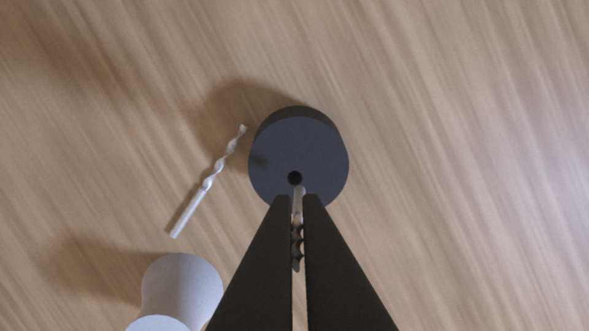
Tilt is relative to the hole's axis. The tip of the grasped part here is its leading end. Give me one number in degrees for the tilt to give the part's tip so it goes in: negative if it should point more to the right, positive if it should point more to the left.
+2°

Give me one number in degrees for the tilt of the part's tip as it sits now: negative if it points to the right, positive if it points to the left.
-2°

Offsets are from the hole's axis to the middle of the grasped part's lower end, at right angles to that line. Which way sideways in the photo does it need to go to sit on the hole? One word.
left

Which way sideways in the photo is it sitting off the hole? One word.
right

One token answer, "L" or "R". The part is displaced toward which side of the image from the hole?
R
